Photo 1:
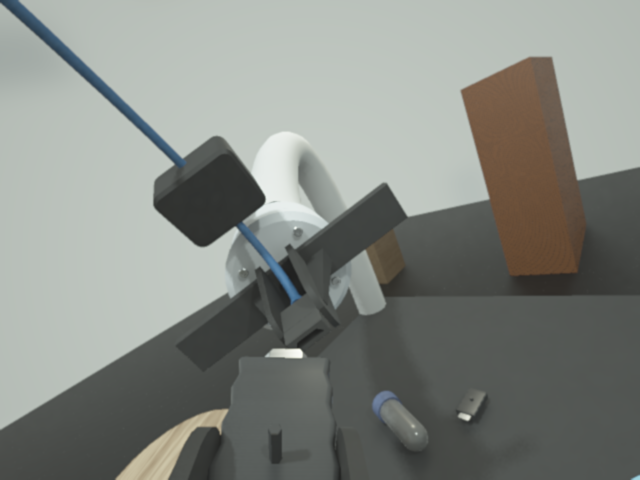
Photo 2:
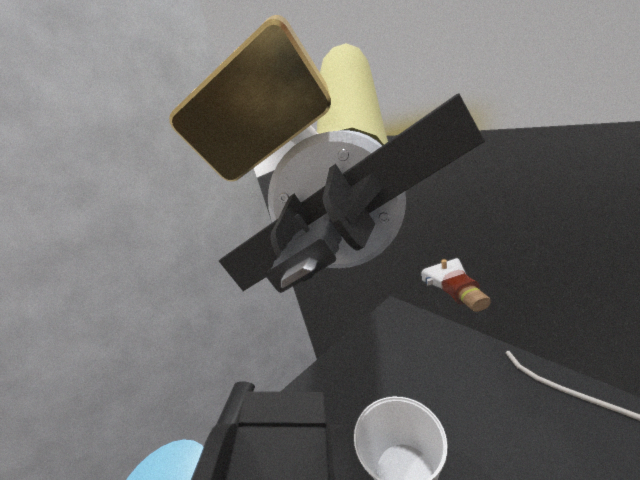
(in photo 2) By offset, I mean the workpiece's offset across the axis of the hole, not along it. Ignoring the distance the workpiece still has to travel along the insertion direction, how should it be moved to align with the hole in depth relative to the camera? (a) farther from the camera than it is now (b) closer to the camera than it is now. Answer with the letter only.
a
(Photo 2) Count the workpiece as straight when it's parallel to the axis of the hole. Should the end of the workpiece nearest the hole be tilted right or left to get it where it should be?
right
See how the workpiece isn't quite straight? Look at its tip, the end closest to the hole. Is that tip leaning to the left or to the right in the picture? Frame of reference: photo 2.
Left
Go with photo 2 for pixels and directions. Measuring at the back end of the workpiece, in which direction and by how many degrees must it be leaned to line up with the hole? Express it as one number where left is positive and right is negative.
+10.9°
